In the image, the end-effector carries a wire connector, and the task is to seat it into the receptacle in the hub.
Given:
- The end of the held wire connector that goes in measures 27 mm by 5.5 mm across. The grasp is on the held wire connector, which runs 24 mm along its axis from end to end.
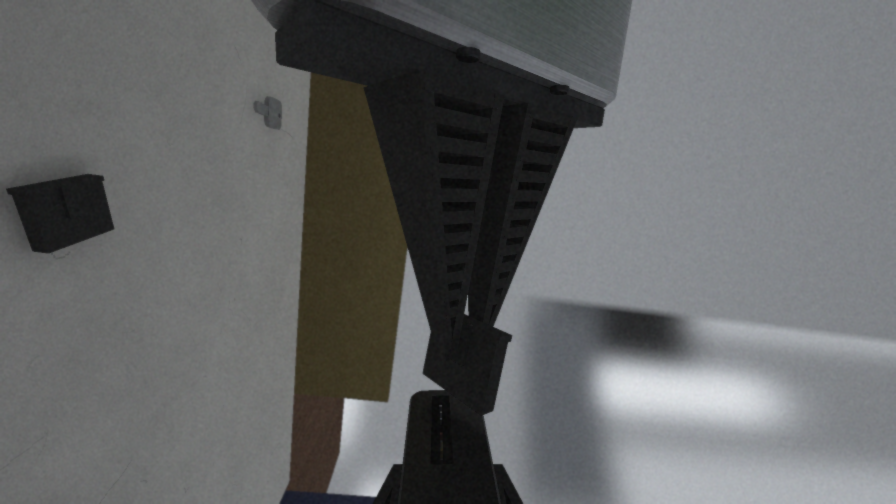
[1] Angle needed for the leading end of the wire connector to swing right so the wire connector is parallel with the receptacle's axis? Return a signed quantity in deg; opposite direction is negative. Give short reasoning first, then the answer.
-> Leading end at [455, 391]
20 mm back along its center line: [467, 331]
If it were straight, that would be at [455, 334]
The difference has a component of 12.8 px right
At about 3.23 px/mm, that's 12.8 / 3.23 = 4.0 mm
Its rear end leans asin(4.0 / 20) = 12° that way, so its leading end points left
Answer: 12

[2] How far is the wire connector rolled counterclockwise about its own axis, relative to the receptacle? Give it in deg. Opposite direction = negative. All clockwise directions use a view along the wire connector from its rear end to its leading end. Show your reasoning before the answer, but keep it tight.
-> Across its leading end, its midline runs from [428, 372] to [487, 414]
Matched to the receptacle, that would run from [452, 372] to [458, 416]
So it's rolled about 41° counterclockwise
Answer: 41

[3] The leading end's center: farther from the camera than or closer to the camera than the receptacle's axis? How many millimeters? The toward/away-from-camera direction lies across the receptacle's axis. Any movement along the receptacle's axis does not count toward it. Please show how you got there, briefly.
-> Leading end at [455, 391], receptacle at [441, 425]
Gap along the axis ≈ 5.8 mm
Pushed straight in, it lands at [455, 407]
Its miss has a component of 17.6 px farther from the camera
Scale that way ≈ 2.28 px/mm
Offset = 17.6 / 2.28 = 7.7 mm
Answer: 7.7 mm farther

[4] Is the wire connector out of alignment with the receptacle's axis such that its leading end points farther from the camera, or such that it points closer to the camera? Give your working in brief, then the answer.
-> Leading end at [455, 391]
20 mm back along its center line: [467, 331]
If it were straight, that would be at [455, 334]
The difference has a component of 4.6 px farther from the camera
At about 1.5 px/mm, that's 4.6 / 1.5 = 3.1 mm
Its rear end leans asin(3.1 / 20) = 9° that way, so its leading end points closer to the camera
Answer: Closer

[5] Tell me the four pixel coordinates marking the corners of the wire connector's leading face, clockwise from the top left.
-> [422, 374], [434, 371], [493, 412], [481, 416]

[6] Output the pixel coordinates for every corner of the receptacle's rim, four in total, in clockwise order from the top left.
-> [431, 395], [449, 395], [453, 463], [430, 464]

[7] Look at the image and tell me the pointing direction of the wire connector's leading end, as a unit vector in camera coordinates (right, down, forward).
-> [-0.19, 0.98, 0.07]

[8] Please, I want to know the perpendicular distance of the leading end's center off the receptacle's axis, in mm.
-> 8.8
